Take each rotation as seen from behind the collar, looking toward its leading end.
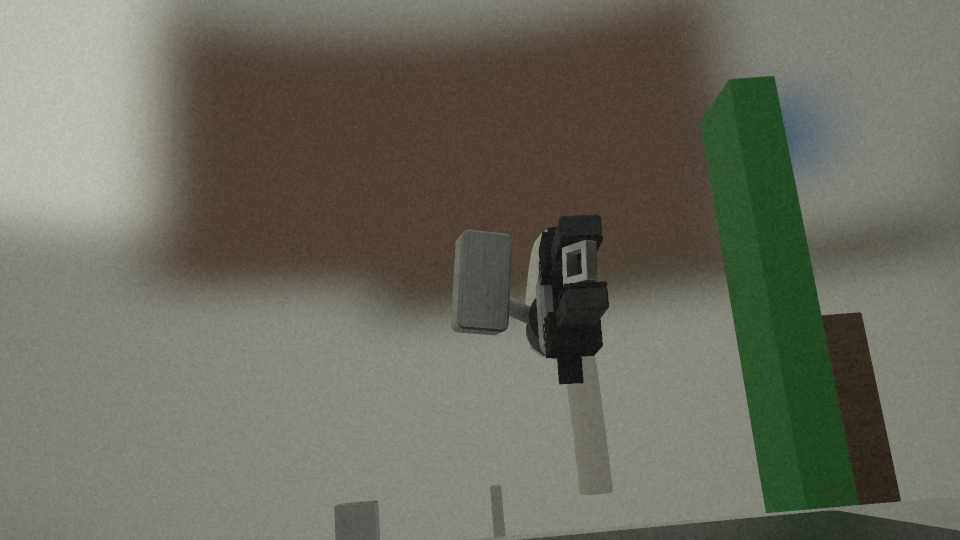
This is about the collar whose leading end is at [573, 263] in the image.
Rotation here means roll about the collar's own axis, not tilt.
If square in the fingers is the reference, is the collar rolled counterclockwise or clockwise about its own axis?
Counterclockwise

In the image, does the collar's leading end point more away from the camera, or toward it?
Toward

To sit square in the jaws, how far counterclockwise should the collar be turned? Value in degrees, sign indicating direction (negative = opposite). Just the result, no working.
-5
